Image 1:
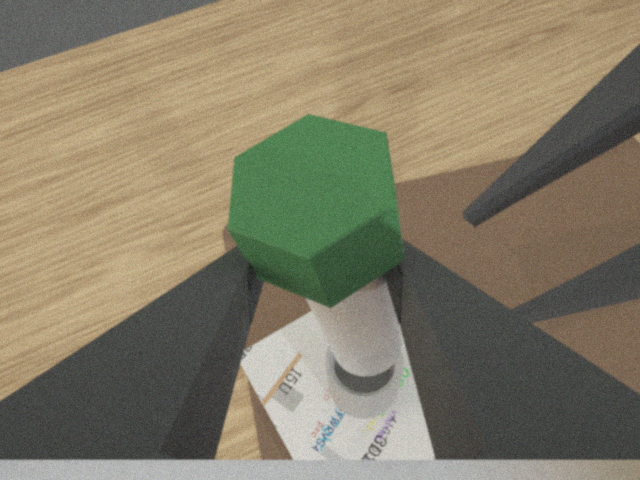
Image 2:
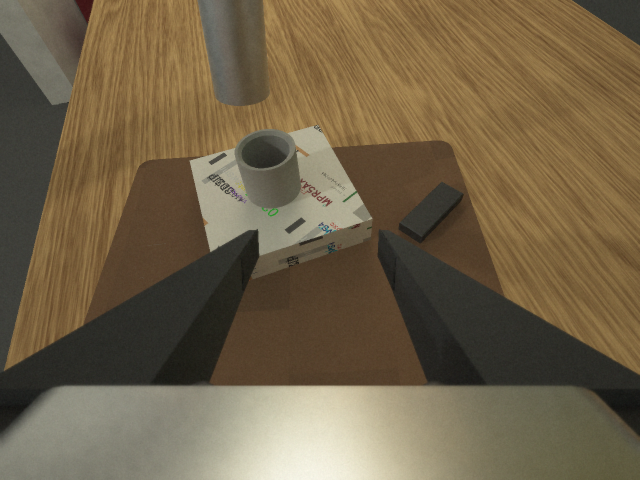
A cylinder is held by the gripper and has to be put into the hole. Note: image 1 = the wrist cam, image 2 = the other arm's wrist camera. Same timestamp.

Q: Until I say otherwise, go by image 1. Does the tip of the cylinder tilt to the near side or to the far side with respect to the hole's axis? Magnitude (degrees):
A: 2° to the near side
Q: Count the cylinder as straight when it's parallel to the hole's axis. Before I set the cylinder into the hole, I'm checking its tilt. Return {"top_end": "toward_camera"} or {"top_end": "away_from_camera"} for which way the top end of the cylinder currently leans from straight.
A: {"top_end": "away_from_camera"}
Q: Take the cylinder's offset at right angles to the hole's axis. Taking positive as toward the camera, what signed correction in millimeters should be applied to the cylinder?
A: -5.2 mm
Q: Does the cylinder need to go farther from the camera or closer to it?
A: Farther from the camera, by 5.2 mm.
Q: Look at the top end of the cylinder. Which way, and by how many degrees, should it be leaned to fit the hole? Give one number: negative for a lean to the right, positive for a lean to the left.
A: -9°
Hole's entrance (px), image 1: (364, 360)
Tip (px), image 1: (366, 342)
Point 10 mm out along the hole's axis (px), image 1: (364, 353)
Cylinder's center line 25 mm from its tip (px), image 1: (356, 314)
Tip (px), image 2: (242, 92)
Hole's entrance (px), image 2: (265, 148)
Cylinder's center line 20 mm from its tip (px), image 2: (237, 51)
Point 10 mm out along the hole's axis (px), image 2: (261, 134)
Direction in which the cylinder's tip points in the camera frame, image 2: [-0.01, 0.71, 0.71]
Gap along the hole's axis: 36.1 mm
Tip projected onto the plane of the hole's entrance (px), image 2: (256, 148)
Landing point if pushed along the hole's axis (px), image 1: (365, 372)
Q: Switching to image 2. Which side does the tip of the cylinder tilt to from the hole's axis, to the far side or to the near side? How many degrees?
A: 7° to the near side
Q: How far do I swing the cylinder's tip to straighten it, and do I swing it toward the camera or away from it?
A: 7°, away from the camera
